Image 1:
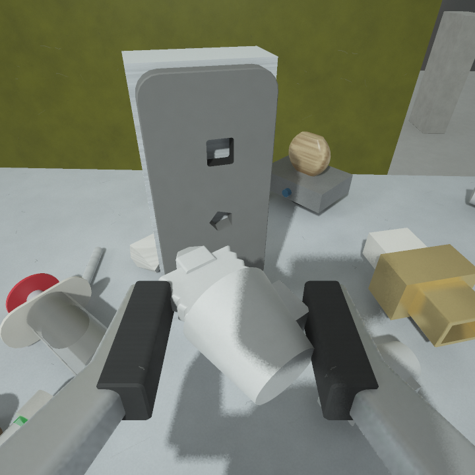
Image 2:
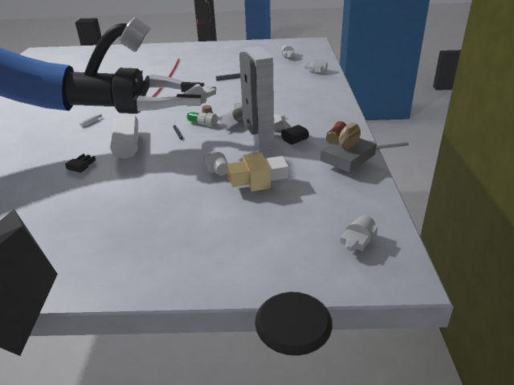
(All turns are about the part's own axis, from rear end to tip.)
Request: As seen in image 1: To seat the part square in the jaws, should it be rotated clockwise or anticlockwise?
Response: Anticlockwise
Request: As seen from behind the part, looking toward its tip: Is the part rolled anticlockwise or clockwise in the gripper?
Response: Clockwise
